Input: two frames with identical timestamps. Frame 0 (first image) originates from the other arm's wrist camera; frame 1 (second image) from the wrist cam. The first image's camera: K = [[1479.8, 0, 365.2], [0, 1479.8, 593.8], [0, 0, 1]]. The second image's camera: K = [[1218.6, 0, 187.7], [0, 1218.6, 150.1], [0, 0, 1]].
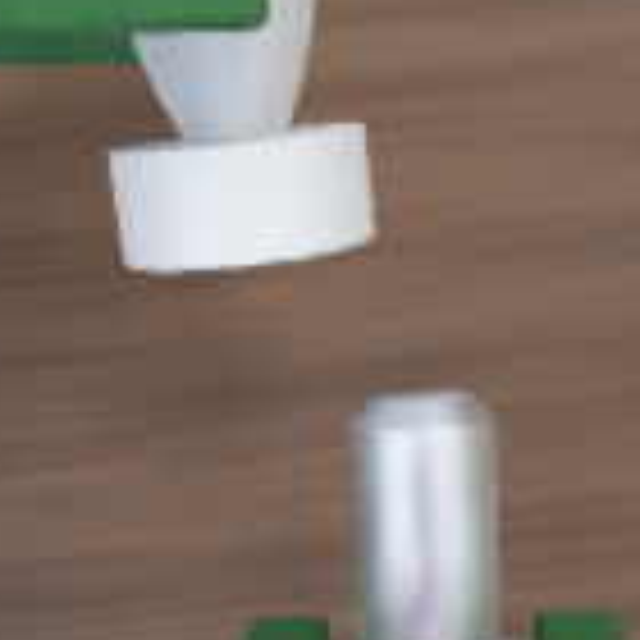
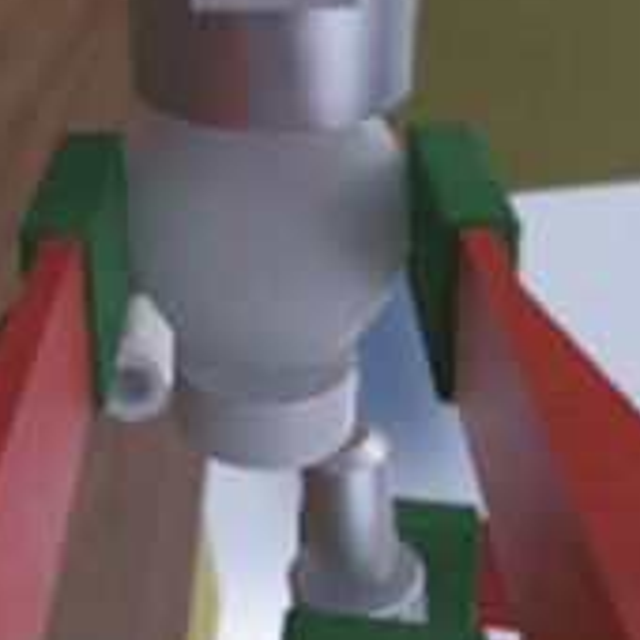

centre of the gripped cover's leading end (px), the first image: (250, 250)
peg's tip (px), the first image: (421, 396)
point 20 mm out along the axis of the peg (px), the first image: (411, 145)
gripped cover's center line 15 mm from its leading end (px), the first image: (227, 67)
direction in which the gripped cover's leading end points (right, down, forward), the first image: [0.10, 0.94, 0.34]
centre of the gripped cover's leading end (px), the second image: (262, 414)
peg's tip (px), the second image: (340, 433)
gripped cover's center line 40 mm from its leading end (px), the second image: (268, 107)
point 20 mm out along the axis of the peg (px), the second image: (326, 300)
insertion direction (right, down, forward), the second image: [0.13, 0.93, 0.35]
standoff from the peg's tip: 12.5 mm
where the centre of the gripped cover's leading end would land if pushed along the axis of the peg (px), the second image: (273, 500)
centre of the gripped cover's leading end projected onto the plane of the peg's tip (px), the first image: (259, 395)
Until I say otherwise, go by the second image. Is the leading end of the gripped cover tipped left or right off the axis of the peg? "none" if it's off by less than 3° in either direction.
left
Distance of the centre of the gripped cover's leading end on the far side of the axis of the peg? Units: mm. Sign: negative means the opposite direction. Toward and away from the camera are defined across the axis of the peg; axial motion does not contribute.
-13.0
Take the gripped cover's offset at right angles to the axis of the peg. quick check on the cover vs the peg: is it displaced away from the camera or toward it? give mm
toward the camera, 13.0 mm
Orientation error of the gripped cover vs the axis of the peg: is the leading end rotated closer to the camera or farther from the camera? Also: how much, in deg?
farther, 4°
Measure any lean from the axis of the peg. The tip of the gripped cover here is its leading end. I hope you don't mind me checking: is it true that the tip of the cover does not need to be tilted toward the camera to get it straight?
No
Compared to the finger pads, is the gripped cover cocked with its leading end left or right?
left
